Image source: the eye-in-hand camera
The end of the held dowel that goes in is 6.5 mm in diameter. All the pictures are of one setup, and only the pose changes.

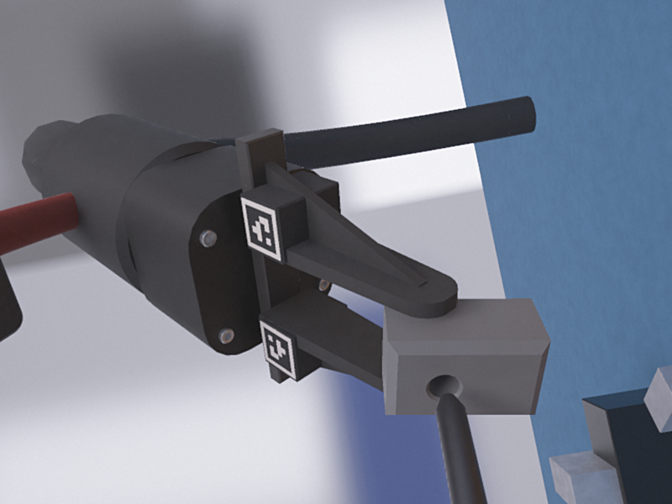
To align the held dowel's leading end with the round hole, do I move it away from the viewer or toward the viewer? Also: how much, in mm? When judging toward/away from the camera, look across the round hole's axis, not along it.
Away, 2 mm
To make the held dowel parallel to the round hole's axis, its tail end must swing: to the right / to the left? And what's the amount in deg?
0°
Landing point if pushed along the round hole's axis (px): [444, 383]

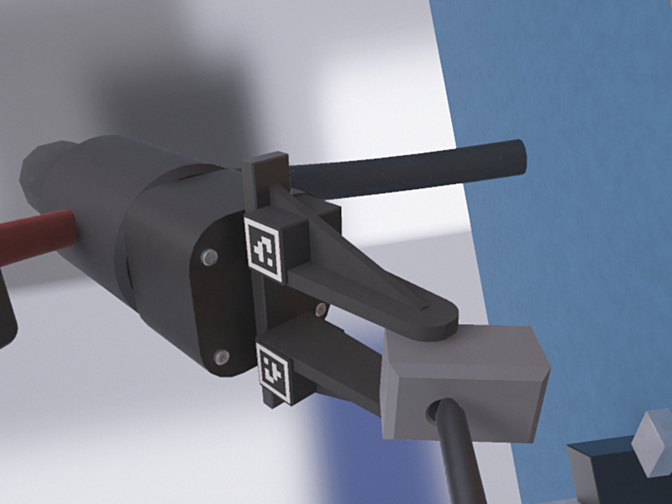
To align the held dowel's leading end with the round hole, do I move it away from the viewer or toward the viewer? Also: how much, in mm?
Away, 4 mm
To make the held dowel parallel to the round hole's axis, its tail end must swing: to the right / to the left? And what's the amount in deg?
0°
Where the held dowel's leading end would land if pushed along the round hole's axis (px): [446, 397]

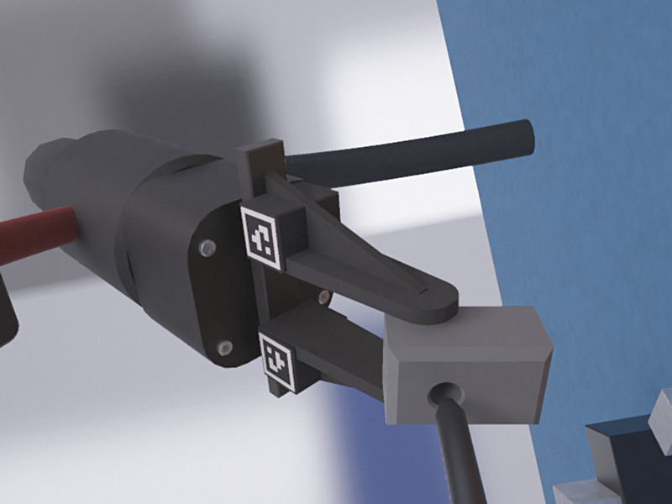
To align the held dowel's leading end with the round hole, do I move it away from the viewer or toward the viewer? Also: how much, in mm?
0 mm
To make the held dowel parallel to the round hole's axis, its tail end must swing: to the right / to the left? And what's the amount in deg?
0°
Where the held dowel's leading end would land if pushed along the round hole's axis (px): [446, 396]

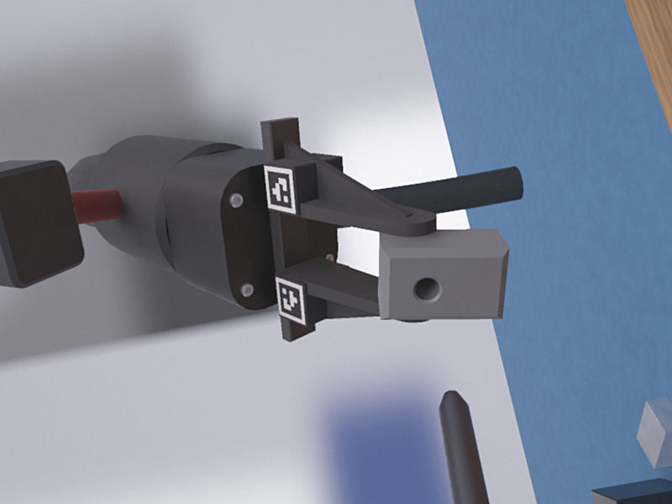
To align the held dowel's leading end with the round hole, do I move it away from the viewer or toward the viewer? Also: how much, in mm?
Toward, 5 mm
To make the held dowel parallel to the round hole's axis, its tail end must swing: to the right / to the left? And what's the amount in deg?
Right, 4°
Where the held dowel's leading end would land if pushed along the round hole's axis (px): [426, 305]

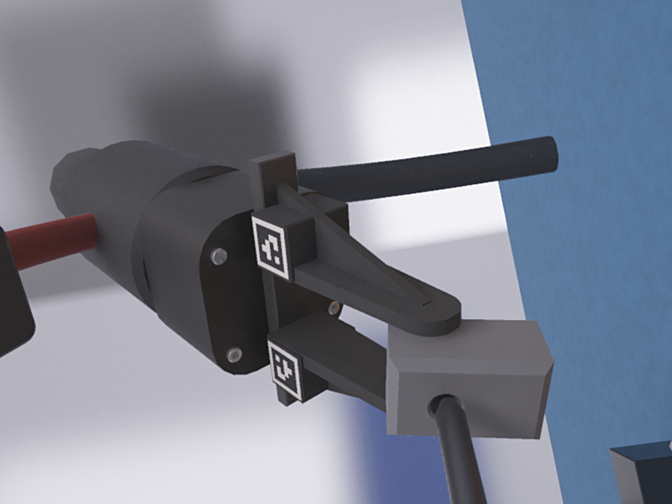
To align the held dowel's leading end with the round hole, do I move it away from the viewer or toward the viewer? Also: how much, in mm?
Away, 3 mm
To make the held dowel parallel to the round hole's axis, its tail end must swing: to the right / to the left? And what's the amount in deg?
Left, 2°
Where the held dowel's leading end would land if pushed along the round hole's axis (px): [446, 397]

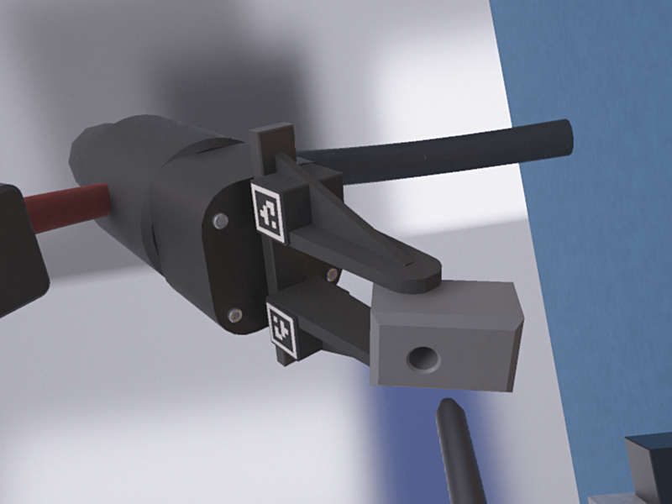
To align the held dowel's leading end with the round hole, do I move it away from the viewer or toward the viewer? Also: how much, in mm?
Toward, 1 mm
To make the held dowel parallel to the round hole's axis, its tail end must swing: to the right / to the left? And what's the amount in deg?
Left, 5°
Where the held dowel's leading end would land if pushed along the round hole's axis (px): [443, 362]

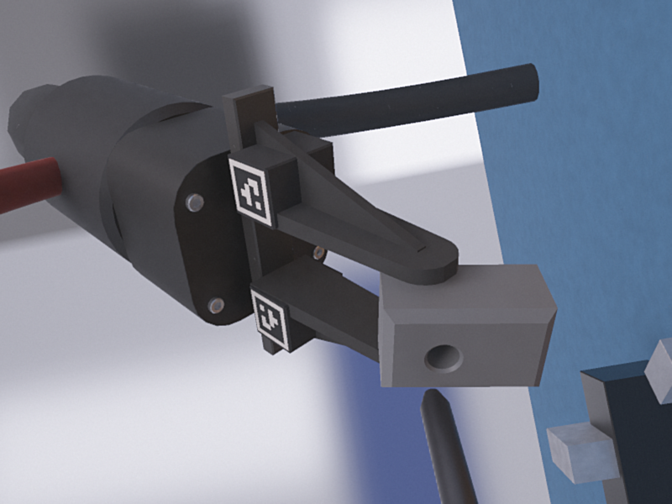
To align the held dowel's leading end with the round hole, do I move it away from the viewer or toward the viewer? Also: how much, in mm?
Toward, 7 mm
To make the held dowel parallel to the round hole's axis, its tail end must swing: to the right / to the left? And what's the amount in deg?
Left, 4°
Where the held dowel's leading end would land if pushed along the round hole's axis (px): [430, 384]

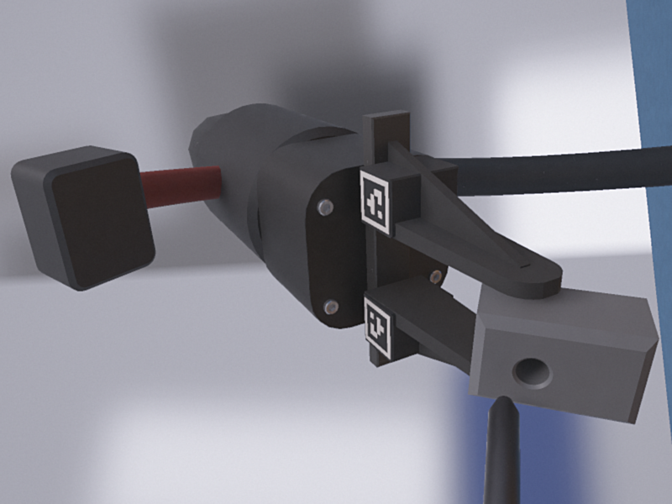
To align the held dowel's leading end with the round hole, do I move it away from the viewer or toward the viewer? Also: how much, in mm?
Toward, 5 mm
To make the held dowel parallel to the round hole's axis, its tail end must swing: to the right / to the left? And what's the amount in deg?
Left, 2°
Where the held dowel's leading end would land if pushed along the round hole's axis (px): [505, 390]
